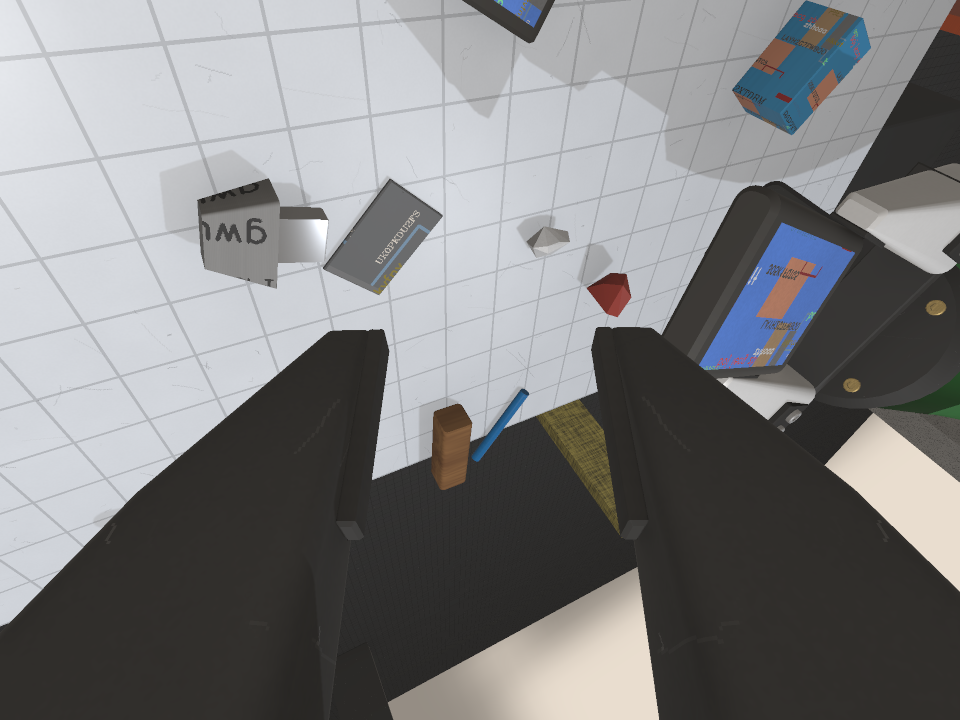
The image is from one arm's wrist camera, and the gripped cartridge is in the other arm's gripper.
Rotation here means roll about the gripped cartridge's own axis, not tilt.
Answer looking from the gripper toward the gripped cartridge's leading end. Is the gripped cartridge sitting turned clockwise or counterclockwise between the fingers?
Clockwise
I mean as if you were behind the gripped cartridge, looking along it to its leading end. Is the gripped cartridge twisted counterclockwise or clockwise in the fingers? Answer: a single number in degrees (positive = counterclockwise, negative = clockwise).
-10
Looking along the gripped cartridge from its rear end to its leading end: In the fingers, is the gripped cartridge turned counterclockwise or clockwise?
Clockwise
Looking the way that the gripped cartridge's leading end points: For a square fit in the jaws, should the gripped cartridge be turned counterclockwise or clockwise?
Counterclockwise
